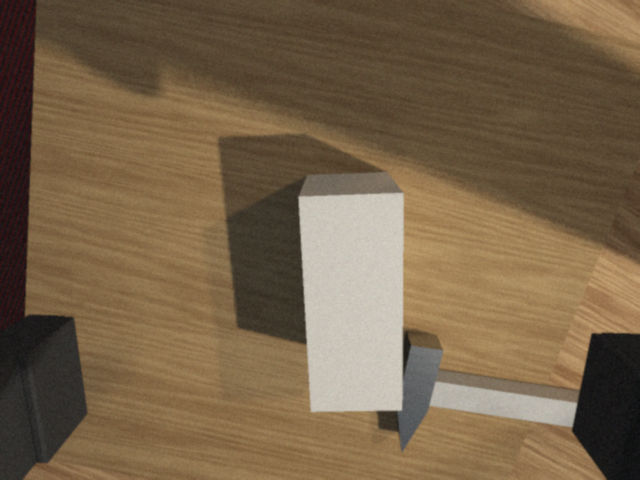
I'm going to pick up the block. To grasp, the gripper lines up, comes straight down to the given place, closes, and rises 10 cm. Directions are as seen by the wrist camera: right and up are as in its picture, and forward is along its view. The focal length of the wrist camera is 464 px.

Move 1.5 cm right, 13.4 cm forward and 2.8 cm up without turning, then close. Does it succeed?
Yes

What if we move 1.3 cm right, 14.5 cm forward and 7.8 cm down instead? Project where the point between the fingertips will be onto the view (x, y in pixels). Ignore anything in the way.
(347, 444)

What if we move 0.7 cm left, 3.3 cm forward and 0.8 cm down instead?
(299, 367)
